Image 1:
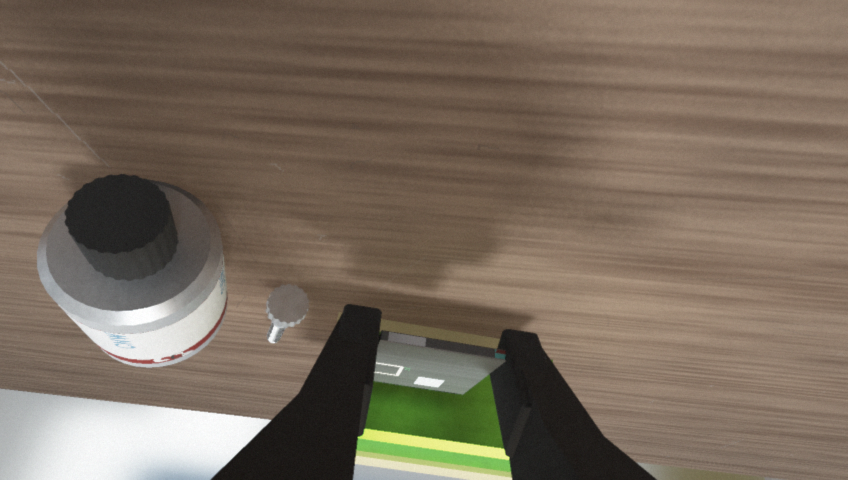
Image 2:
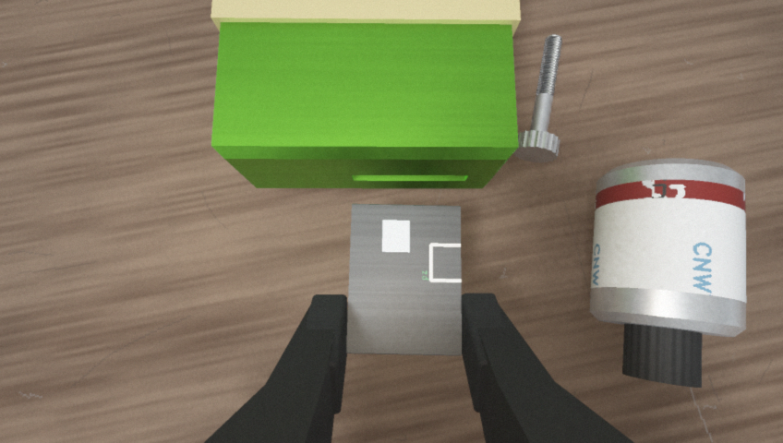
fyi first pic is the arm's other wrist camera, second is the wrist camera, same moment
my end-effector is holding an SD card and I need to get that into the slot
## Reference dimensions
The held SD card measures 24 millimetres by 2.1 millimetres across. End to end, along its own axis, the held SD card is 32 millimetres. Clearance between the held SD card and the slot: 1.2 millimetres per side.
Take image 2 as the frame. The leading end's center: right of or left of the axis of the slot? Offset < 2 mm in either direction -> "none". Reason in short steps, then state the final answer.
Leading end at [406, 205], slot at [409, 178]
Gap along the axis ≈ 7.1 mm
Pushed straight in, it lands at [405, 174]
Its miss has a component of 4.0 px left
Scale that way ≈ 4.37 px/mm
Offset = 4.0 / 4.37 = 0.9 mm
Answer: none

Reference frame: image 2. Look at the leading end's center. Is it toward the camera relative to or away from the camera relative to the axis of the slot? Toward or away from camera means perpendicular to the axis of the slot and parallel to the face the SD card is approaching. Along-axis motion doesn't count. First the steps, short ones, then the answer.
Image 2: leading end at [406, 205], slot at [409, 178]
Image 1: leading end at [414, 382], slot at [407, 377]
Let g be the gap along the axis, d the offset away from image 2's camera, and s the offset to the right in image 2
s ≈ -0.9 mm
In image 2 it looks 6.1 mm out along the axis: 0.96 g + 0.27 d = 6.1
In image 1 it looks -0.2 mm out along the axis: 0.26 g + 0.86 d - 0.43 s = -0.2
Solving: g = 7.2 mm, d = -2.8 mm
Answer: Toward

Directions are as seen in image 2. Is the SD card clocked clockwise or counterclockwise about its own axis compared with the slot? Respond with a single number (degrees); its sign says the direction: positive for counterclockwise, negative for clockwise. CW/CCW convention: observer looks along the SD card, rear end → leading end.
+1
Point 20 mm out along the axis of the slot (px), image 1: [420, 356]
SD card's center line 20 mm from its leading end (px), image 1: [431, 361]
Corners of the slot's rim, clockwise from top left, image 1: [358, 360], [458, 376], [457, 394], [355, 378]
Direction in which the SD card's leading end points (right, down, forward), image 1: [-0.19, 0.47, 0.86]
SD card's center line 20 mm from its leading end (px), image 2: [404, 296]
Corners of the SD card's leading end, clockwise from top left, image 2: [351, 203], [460, 205], [459, 207], [352, 205]
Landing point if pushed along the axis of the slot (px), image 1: [410, 389]
